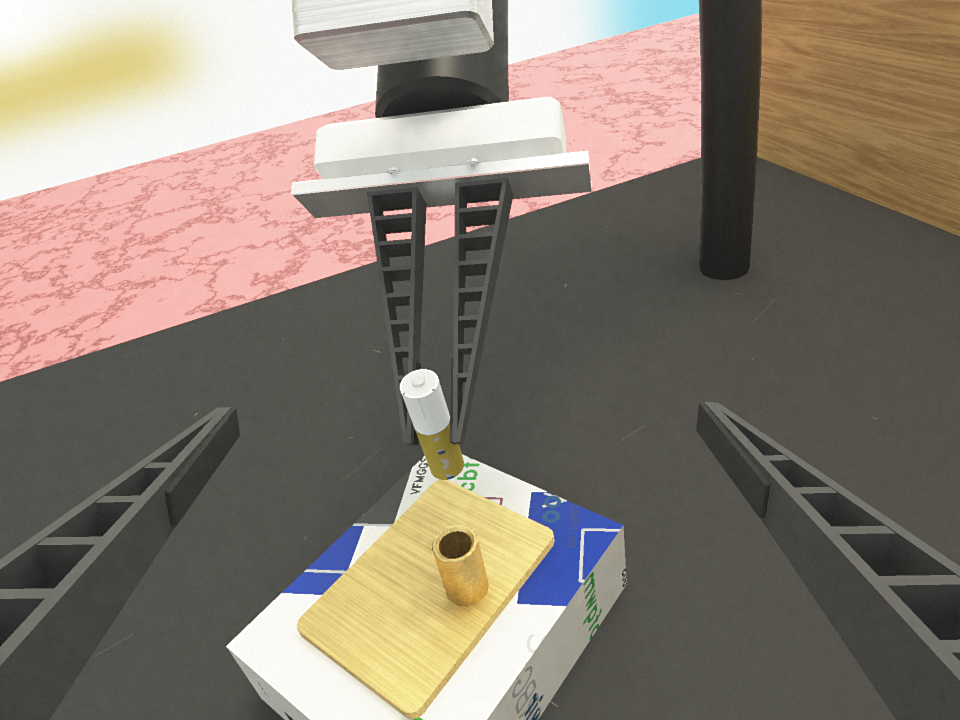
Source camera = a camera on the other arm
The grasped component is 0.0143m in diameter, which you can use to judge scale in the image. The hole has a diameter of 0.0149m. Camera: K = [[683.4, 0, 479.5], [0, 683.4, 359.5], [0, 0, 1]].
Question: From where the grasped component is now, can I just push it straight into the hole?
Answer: No. Tilt the grasped component's top 3° to the right and 7° away from the viewer, pivoting on its tip. Move the grasped component 5 mm to the left and 4 mm toward the viewer. Then slide it straight in.
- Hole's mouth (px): [454, 542]
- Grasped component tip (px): [447, 466]
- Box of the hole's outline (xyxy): [438, 529, 471, 556]
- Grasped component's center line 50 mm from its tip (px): [418, 382]
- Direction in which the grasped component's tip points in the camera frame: [0.17, 0.71, 0.68]
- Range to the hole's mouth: 31.2 cm
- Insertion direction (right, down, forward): [0.16, 0.80, 0.58]
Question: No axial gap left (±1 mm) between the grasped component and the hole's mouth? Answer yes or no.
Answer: No
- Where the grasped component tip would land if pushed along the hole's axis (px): [464, 531]
